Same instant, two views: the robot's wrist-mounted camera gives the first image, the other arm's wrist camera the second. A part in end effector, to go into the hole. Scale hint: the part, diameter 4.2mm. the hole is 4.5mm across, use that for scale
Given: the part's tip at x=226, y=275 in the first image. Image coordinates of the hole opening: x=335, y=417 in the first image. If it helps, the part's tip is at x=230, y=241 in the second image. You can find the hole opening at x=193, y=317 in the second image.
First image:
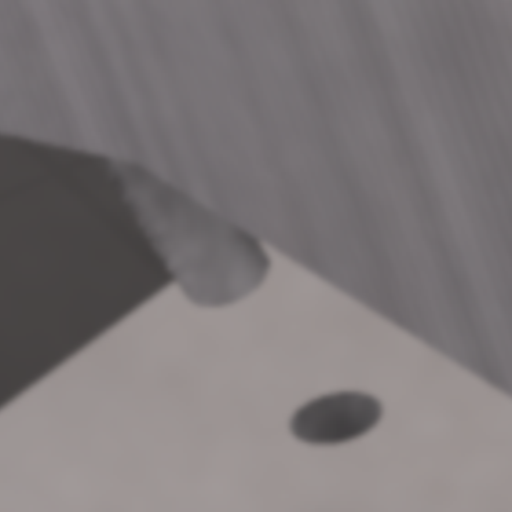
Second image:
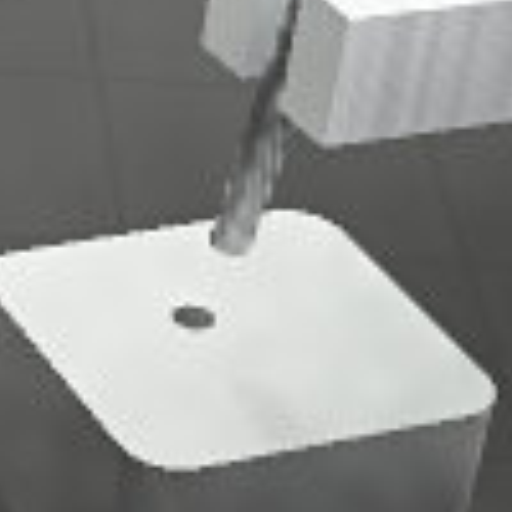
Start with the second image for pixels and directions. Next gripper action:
Swing the part's tail end 7° left and 10° farther from the camera, pivoting on its tip. Move the part 2 mm left and 3 mm farther from the camera. Then slide it straight in.
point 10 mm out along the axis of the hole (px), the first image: x=268, y=242
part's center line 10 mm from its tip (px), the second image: x=258, y=159
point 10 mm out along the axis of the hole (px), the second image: x=209, y=227
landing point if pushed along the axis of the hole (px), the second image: x=213, y=334
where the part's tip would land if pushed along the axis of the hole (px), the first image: x=297, y=457
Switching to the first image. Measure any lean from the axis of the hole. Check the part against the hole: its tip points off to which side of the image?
Right
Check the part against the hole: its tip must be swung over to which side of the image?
Left
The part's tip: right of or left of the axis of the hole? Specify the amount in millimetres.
2 mm left
